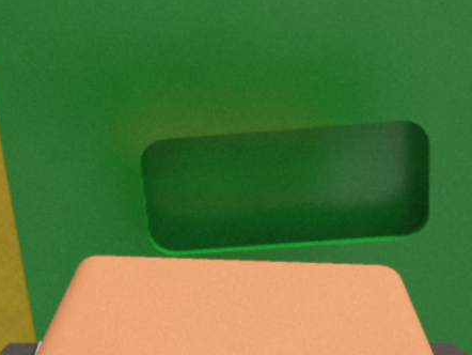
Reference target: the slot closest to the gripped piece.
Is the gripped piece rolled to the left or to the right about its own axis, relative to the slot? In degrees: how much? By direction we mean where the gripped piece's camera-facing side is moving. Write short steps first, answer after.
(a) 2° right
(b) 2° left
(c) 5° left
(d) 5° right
Across its leading end, its midline runs from [81, 313] to [395, 326]
Matched to the slot, that would run from [82, 325] to [395, 313]
So it's rolled about 5° to the right
Answer: d

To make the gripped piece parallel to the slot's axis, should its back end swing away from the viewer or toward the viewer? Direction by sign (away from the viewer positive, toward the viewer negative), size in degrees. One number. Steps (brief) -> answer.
If it were straight, the gripped piece would be seen about 34° from end-on
It's seen about 32° from end-on
Its back end leans 34 - 32 = 2° toward the viewer, so its leading end points away from the viewer
Answer: 2

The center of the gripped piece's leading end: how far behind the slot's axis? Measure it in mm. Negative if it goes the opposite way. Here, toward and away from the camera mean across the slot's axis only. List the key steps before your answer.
Leading end at [236, 319], slot at [285, 189]
Gap along the axis ≈ 28.3 mm
Pushed straight in, it lands at [231, 246]
Its miss has a component of 48.8 px away from the viewer
Scale that way ≈ 4.1 px/mm
Offset = 48.8 / 4.1 = 11.9 mm
Answer: 11.9

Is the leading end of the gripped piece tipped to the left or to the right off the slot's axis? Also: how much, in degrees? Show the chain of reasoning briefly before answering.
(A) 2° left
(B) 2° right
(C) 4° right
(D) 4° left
Leading end at [236, 319]
10 mm back along its center line: [235, 352]
If it were straight, that would be at [238, 353]
The difference has a component of 2.6 px to the left
At about 5.8 px/mm, that's 2.6 / 5.8 = 0.4 mm
Its back end leans asin(0.4 / 10) = 2° that way, so its leading end points to the right
Answer: B

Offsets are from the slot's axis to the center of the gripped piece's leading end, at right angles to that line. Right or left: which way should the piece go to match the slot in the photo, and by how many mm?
Right, 13.6 mm

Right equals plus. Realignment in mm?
13.6 mm

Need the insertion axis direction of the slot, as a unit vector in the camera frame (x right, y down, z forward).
[0.02, -0.28, 0.96]
